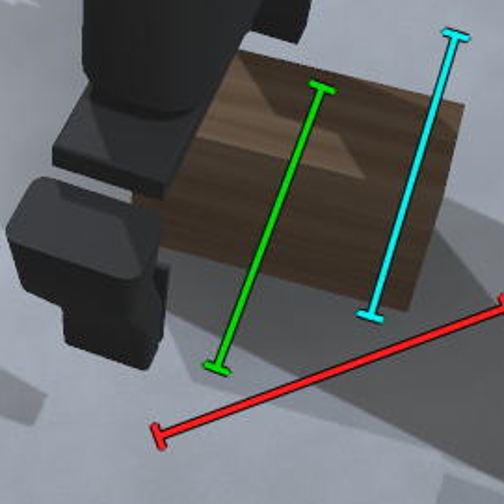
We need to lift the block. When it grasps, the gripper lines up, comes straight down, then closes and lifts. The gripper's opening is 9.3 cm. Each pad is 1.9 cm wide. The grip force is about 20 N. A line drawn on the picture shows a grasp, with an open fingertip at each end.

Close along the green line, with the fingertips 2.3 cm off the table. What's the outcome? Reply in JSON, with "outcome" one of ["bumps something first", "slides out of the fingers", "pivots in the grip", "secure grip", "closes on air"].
{"outcome": "secure grip"}
